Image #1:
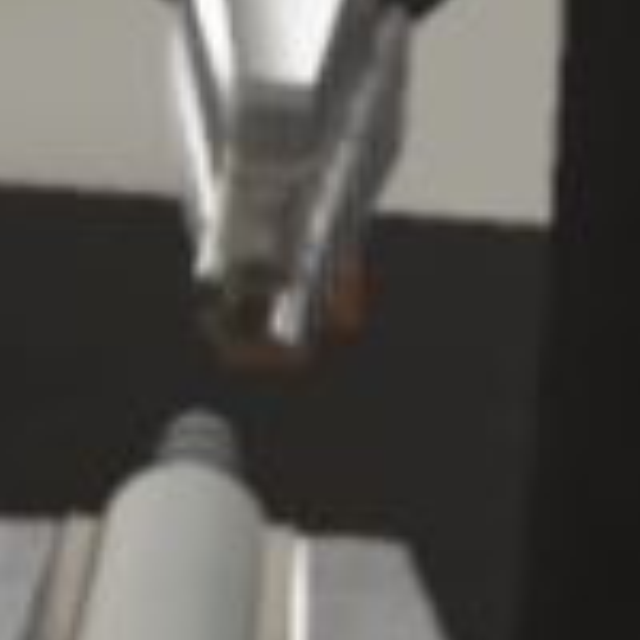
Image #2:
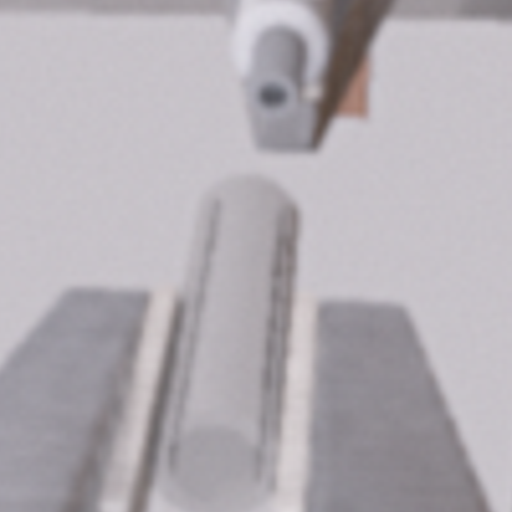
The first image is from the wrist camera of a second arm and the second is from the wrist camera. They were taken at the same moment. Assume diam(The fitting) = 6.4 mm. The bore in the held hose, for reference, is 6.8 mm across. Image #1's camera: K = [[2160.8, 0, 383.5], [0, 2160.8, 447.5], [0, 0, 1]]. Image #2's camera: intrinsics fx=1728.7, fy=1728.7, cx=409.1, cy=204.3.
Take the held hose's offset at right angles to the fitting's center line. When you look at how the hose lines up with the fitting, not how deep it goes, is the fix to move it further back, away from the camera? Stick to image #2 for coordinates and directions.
No
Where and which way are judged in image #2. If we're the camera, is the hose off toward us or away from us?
away from us
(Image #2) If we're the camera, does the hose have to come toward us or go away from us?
toward us
